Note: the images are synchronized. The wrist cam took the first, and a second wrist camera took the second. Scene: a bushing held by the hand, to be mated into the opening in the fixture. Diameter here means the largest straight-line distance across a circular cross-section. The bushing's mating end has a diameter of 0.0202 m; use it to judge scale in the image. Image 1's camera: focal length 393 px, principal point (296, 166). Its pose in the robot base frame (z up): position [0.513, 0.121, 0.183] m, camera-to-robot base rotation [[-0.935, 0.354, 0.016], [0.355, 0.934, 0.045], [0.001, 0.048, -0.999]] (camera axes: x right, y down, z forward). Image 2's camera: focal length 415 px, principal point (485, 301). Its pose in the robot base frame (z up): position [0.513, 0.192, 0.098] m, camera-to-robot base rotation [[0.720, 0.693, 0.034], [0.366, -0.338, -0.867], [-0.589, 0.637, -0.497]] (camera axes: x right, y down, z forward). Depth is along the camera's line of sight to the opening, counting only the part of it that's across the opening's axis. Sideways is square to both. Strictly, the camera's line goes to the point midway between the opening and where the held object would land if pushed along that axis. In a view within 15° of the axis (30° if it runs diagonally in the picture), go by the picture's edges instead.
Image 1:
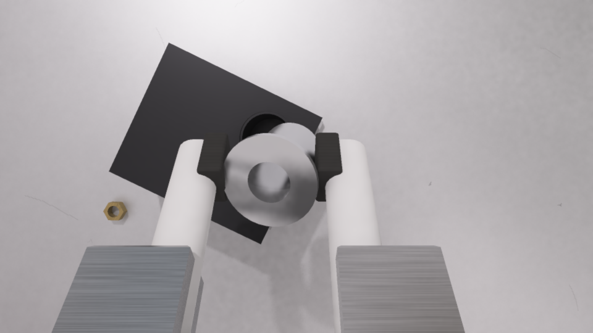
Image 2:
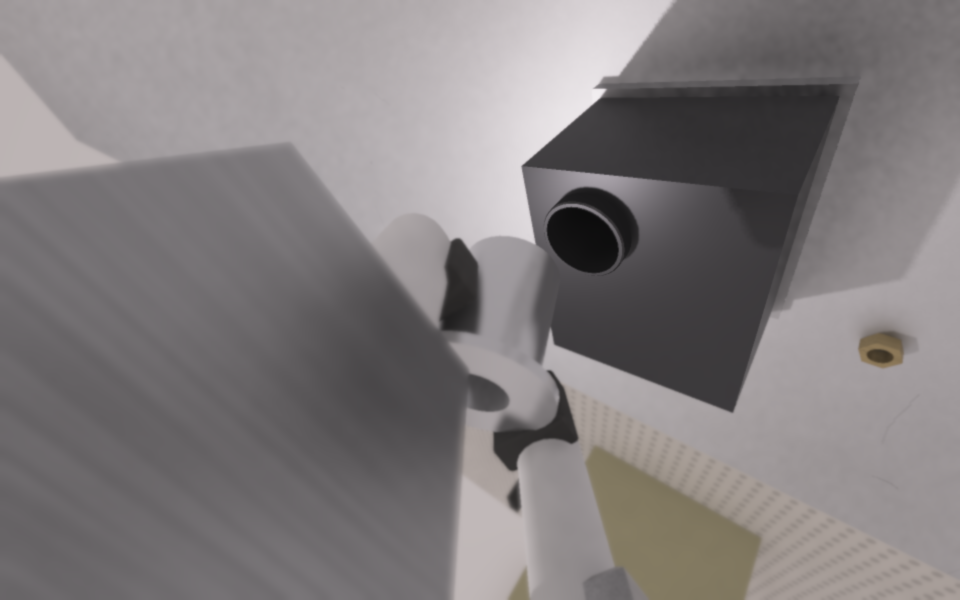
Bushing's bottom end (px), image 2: (510, 274)
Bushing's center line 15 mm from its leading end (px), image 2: (493, 331)
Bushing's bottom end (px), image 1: (291, 151)
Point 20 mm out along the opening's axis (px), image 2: (540, 289)
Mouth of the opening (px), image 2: (581, 241)
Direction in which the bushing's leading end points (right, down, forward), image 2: [0.26, -0.73, 0.63]
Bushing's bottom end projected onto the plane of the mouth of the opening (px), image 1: (292, 150)
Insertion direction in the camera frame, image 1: [0.00, -0.05, 1.00]
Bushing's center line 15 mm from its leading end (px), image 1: (280, 166)

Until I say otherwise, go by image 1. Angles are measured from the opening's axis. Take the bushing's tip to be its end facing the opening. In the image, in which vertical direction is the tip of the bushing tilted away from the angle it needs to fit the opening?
Up

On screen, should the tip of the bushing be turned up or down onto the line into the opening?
down

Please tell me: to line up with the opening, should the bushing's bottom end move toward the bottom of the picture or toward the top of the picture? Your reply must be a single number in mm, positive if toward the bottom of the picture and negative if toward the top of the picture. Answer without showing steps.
-5

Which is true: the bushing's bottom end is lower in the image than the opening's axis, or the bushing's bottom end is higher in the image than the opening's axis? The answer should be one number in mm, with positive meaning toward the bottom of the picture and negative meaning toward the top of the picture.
5

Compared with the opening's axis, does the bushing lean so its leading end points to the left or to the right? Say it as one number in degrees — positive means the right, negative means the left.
12

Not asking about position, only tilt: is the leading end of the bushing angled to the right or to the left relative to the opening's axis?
Right
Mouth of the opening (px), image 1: (267, 138)
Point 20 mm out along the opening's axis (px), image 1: (262, 137)
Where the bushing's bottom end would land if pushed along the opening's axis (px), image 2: (577, 202)

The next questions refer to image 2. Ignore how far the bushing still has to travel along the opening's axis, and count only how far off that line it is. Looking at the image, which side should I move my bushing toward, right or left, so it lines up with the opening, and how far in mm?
Right, 7 mm

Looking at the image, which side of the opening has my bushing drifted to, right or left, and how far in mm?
Left, 7 mm
